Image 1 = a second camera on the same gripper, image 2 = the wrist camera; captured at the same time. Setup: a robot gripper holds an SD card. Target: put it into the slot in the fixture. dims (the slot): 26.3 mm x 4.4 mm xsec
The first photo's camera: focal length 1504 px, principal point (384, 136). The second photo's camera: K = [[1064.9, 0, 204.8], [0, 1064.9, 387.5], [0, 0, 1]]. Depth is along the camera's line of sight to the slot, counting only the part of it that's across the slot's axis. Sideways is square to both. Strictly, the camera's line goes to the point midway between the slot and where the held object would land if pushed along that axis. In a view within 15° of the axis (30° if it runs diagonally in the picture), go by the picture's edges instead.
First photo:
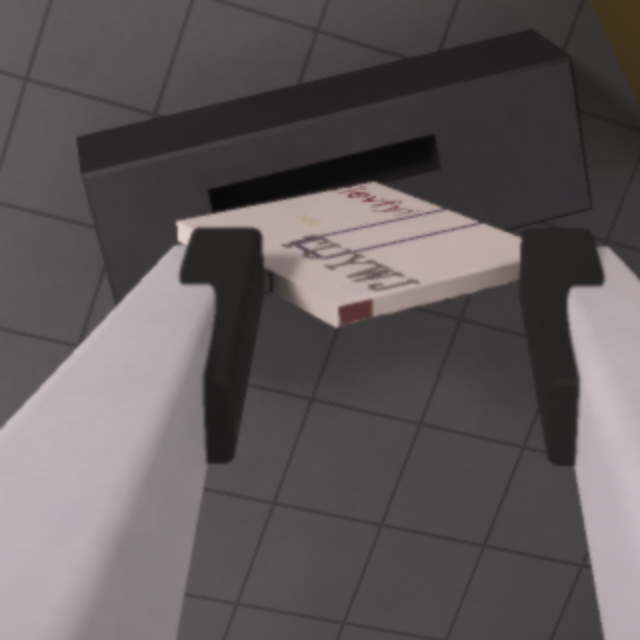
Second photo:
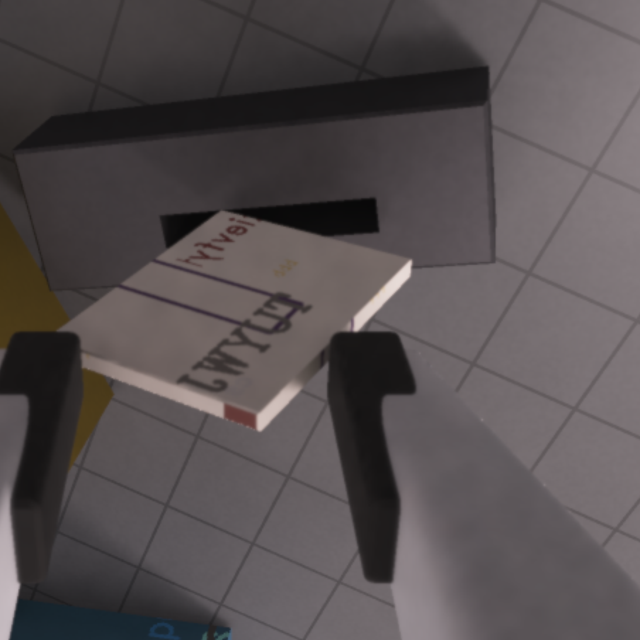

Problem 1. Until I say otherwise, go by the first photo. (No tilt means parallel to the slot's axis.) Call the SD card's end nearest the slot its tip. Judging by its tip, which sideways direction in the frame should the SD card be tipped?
Right

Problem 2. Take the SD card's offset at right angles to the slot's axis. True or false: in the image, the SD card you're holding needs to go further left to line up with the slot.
False

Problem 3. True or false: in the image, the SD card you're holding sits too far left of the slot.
True

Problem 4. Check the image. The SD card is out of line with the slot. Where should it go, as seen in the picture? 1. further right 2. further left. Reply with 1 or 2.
1

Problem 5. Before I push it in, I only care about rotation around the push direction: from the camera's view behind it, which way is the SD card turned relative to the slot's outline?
Clockwise

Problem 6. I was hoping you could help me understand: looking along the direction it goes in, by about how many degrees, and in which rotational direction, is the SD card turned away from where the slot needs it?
10° clockwise
